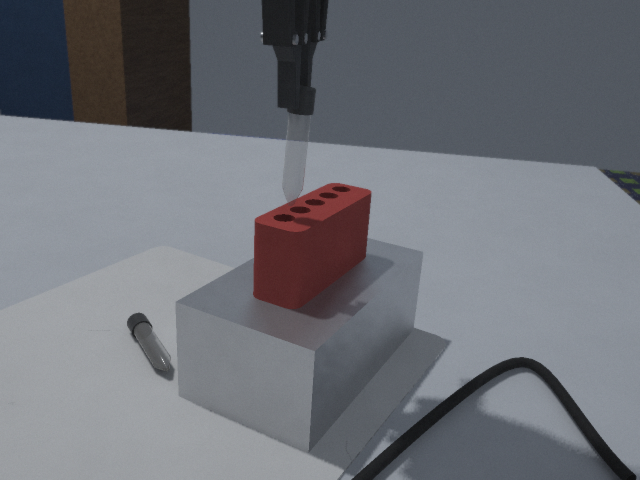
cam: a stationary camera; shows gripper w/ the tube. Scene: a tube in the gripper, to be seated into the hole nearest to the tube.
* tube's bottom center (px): (290, 205)
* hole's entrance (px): (284, 217)
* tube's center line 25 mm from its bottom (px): (295, 160)
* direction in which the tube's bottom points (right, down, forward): [-0.12, 0.92, 0.38]
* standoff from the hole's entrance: 7 mm
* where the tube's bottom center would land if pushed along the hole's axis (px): (290, 217)
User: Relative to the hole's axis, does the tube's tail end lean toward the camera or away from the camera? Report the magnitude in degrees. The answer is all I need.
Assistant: 1° toward
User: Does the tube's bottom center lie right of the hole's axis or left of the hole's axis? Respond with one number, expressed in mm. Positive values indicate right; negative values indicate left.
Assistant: 3
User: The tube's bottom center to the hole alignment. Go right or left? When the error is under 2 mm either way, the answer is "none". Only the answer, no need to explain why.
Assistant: left
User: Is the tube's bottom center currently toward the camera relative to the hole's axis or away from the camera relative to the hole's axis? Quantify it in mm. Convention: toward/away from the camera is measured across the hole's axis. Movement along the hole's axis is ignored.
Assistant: 1 mm away
